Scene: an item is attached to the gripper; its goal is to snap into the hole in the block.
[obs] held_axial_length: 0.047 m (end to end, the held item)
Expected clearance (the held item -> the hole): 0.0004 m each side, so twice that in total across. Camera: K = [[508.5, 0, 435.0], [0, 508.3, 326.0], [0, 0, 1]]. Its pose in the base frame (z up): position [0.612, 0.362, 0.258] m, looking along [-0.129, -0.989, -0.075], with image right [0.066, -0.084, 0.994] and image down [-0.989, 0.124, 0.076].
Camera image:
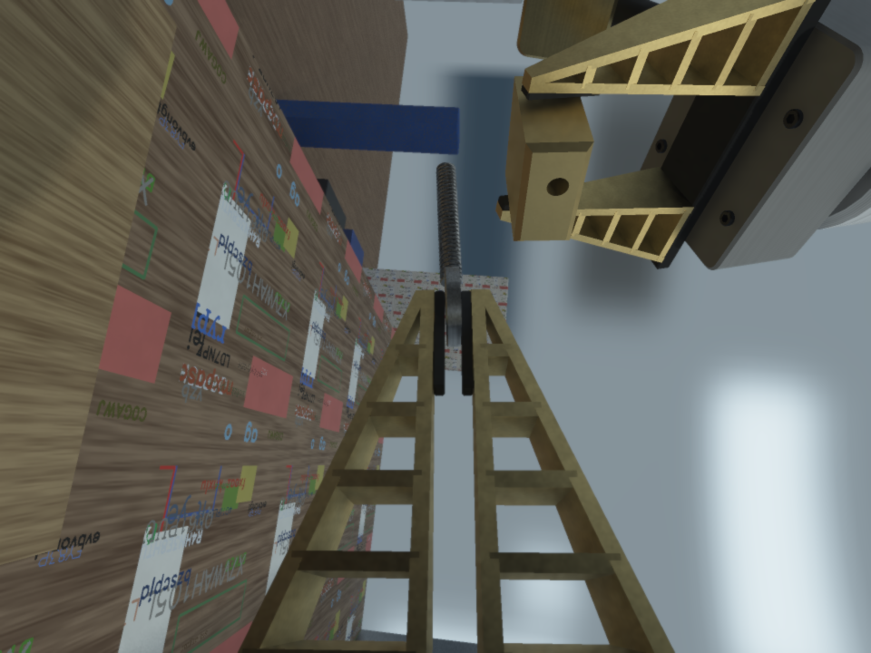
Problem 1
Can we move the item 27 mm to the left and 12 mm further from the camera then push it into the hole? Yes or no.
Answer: No. That move goes the wrong way. Swing the item's back end 8° nearer to the camera, pivoting on its tip. Move the item 27 mm to the right and 12 mm further from the camera. Then slide it straight in.
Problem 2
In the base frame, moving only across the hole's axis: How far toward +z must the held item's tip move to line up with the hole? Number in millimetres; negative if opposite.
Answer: 29
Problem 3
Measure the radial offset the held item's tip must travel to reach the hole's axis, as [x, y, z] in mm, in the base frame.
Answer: [-2.8, -7.0, 29.0]
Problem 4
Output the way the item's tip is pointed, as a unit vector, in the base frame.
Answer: [0.80, -0.59, -0.13]
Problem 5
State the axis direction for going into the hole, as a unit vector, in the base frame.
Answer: [0.72, -0.69, -0.10]
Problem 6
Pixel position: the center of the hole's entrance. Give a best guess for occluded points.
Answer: (557, 187)
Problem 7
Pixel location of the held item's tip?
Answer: (445, 169)
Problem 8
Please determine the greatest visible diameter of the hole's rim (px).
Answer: 23
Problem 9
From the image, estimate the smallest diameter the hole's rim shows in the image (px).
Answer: 17
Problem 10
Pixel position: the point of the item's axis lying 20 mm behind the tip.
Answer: (448, 232)
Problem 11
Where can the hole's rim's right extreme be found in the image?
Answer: (569, 185)
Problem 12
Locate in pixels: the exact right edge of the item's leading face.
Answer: (455, 167)
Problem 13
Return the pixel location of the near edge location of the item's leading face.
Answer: (444, 161)
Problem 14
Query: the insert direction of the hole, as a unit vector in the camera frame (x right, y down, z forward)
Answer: [0.01, -0.80, 0.60]
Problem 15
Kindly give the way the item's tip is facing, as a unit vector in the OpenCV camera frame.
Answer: [-0.02, -0.87, 0.49]
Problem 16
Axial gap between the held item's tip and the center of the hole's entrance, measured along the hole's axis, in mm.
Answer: 2 mm
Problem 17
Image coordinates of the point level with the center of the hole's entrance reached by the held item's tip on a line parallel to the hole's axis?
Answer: (445, 165)
